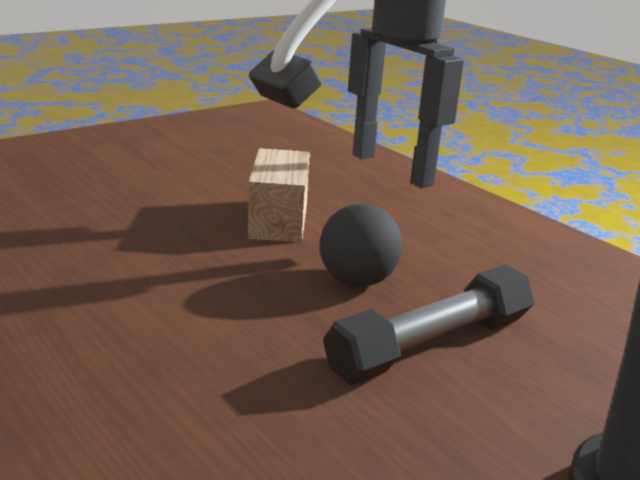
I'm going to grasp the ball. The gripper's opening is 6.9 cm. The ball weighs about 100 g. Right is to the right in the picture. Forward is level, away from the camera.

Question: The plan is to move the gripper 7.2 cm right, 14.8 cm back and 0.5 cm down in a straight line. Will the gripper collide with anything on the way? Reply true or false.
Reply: false
